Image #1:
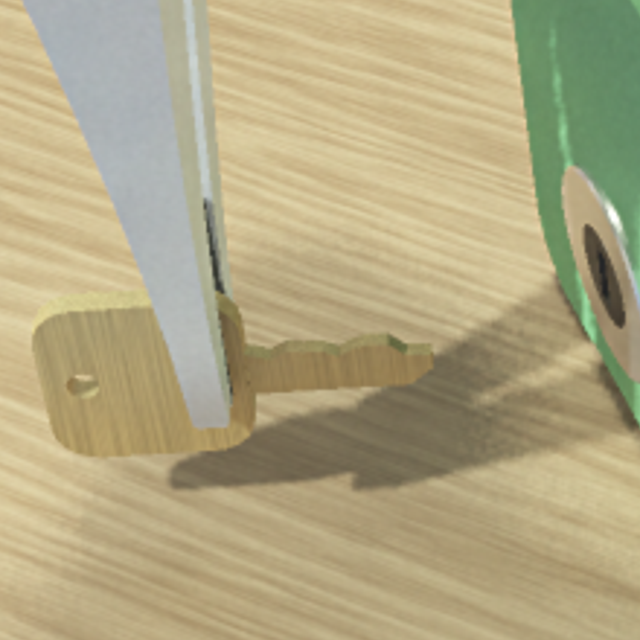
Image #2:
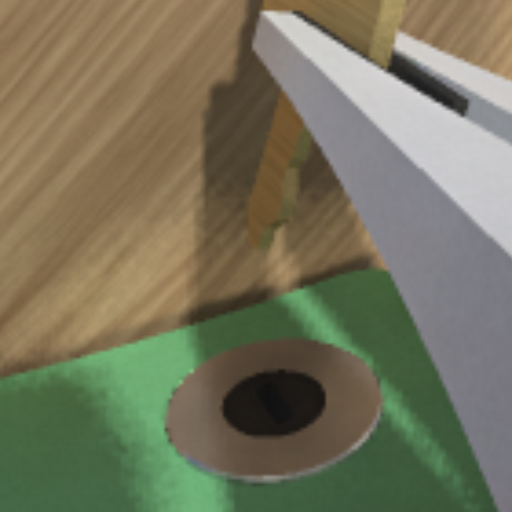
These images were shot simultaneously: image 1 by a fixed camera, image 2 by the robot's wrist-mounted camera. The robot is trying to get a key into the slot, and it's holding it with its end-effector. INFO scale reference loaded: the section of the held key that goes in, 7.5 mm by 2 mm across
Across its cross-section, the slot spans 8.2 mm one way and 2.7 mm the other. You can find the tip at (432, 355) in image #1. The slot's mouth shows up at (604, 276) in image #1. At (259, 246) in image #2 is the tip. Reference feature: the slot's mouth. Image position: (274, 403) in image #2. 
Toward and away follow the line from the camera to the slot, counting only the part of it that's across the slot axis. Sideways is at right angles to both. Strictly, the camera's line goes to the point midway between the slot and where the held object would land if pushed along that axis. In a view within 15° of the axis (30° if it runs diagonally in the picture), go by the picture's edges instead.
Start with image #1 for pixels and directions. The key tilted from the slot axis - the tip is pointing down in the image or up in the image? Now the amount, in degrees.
down, 16 degrees
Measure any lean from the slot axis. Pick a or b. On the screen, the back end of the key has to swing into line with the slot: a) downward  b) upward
a
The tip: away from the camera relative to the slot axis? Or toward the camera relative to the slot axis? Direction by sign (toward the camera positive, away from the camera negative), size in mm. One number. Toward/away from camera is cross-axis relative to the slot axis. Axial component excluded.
-2
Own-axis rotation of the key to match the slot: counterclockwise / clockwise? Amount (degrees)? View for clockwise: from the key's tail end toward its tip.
clockwise, 2 degrees
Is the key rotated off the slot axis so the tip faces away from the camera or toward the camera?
toward
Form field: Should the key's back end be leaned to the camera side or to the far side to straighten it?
The back end should be leaned 14° to the camera side.
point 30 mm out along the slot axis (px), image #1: (373, 356)
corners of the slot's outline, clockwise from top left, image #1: (597, 245), (605, 259), (610, 306), (602, 292)
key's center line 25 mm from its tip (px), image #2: (316, 51)
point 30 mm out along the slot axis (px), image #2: (267, 206)
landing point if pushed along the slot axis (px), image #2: (264, 390)
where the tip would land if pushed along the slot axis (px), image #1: (606, 294)
